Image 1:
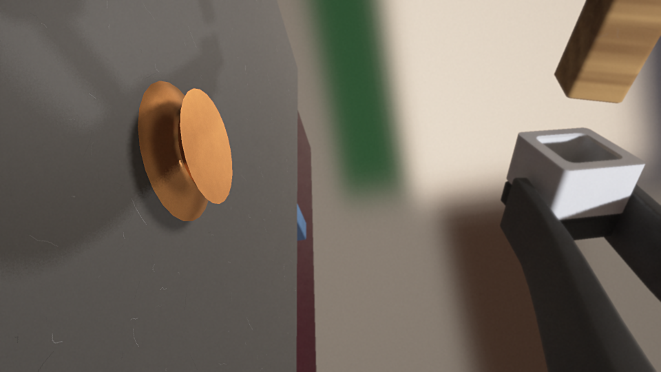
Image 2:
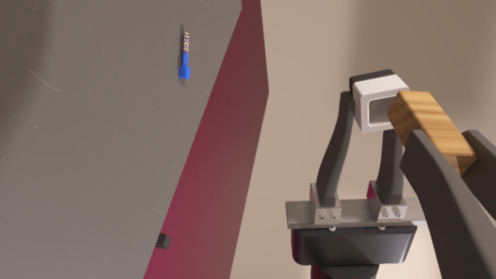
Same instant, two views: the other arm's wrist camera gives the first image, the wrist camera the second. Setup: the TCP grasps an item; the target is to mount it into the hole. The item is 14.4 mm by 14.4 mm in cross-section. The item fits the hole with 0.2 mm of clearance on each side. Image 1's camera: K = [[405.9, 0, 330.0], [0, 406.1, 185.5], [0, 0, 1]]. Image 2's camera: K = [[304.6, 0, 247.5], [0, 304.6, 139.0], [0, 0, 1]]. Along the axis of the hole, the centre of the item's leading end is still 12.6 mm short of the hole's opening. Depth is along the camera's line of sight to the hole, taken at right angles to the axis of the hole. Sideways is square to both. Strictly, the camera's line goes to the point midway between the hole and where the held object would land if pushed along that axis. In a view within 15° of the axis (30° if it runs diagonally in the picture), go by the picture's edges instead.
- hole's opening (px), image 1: (577, 147)
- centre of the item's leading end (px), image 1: (585, 88)
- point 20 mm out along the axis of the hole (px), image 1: (603, 73)
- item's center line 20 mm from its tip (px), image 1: (622, 14)
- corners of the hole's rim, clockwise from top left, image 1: (536, 137), (583, 133), (622, 157), (570, 162)
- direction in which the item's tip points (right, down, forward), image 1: [-0.03, 0.74, 0.67]
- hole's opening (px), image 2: (384, 111)
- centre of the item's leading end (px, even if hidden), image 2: (406, 104)
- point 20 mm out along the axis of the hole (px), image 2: (399, 133)
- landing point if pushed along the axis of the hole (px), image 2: (396, 91)
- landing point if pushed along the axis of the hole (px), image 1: (571, 130)
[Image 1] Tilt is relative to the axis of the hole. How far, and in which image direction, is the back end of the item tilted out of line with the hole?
7.0° to the right
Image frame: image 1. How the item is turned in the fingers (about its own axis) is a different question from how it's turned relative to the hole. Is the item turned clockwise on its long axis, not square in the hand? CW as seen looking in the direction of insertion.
yes
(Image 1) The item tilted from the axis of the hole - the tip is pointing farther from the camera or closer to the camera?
farther
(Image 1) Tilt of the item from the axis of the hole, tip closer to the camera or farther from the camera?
farther
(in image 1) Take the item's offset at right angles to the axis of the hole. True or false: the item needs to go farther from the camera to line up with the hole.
False
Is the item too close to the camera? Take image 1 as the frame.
No.
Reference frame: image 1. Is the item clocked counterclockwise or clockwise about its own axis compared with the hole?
clockwise
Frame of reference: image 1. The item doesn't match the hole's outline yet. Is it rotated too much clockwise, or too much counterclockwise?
It's rotated too much clockwise.
